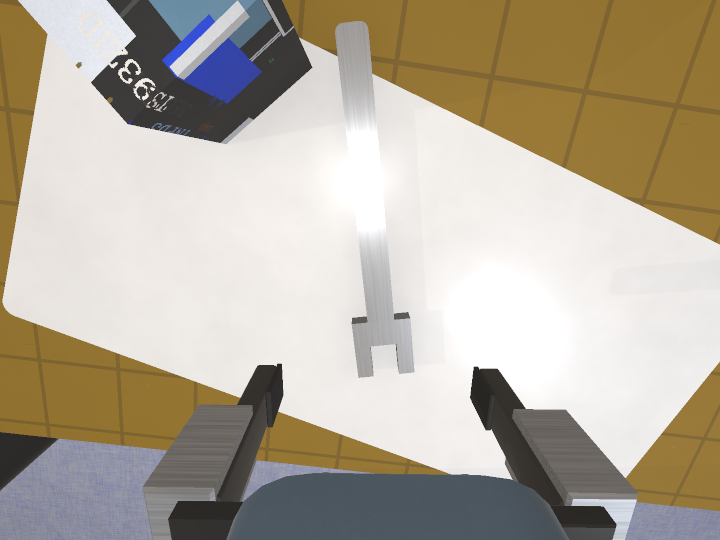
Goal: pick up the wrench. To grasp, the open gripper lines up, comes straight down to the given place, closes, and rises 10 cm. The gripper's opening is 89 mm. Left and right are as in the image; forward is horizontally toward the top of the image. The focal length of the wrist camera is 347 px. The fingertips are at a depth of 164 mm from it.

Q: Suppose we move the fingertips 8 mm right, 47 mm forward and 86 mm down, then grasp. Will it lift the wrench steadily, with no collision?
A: Yes

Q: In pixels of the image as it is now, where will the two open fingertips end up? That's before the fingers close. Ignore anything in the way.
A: (317, 244) and (450, 246)
